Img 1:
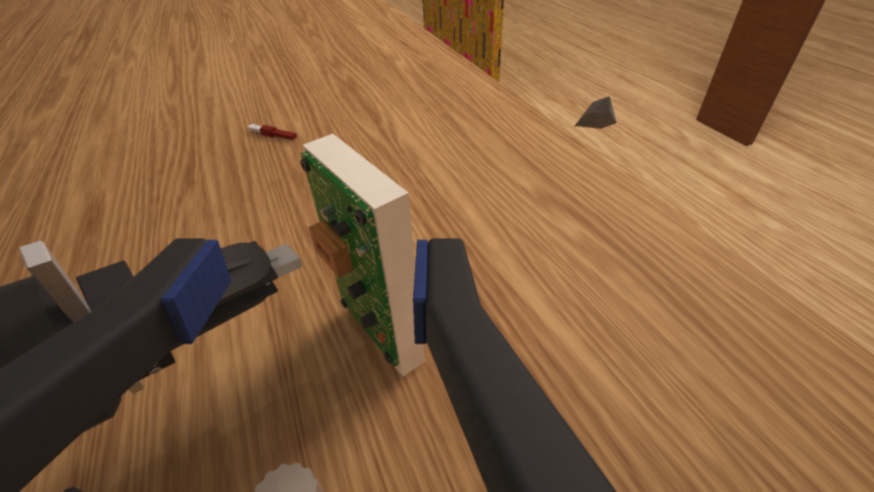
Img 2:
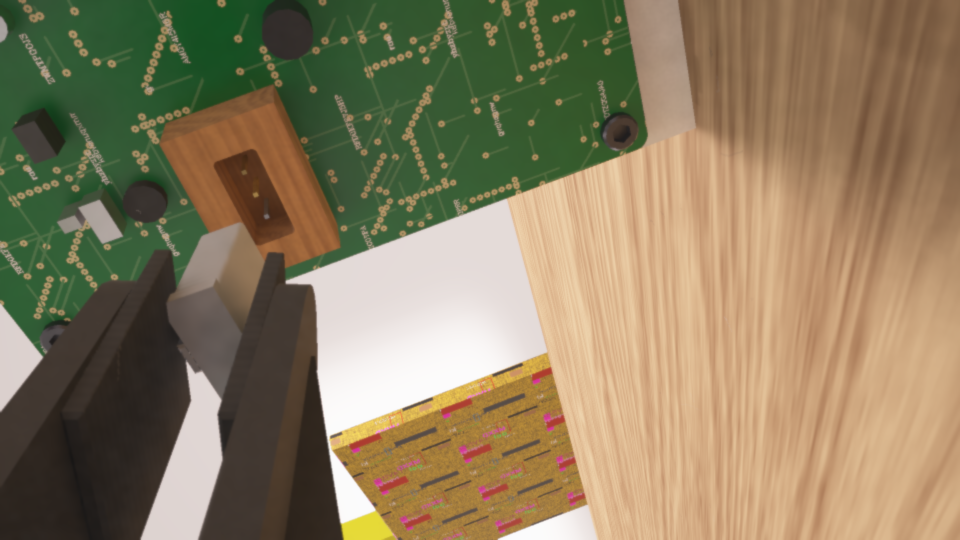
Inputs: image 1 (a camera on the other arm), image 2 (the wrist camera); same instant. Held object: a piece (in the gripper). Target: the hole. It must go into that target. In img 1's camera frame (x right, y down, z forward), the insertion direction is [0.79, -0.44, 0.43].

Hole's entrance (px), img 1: [323, 252]
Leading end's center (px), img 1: [294, 255]
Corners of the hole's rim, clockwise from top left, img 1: [315, 240], [329, 255], [331, 265], [318, 249]
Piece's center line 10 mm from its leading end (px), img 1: [276, 262]
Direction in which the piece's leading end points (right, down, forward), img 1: [0.75, -0.38, 0.55]
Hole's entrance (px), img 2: [255, 198]
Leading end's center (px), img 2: [246, 272]
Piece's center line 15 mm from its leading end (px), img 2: [227, 328]
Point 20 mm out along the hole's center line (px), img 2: [253, 260]
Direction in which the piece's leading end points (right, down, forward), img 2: [-0.08, -0.49, 0.87]
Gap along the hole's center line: 1.38 cm
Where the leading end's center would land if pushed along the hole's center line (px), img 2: [248, 229]
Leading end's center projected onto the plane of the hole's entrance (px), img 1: [318, 243]
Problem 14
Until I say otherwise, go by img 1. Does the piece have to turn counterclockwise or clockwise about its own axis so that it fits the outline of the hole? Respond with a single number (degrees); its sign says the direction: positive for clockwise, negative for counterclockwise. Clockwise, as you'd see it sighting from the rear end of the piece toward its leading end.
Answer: +2
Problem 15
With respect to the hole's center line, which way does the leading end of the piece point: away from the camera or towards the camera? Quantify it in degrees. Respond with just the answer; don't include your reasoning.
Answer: Away, 8°
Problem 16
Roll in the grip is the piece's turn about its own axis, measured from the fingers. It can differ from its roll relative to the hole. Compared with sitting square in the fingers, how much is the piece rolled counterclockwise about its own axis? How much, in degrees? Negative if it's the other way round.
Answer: +23
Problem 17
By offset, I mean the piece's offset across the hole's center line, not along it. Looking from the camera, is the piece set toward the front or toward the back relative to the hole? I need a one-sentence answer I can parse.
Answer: It is set toward the back.
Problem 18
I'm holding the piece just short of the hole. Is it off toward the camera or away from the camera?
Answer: It's off away from the camera.
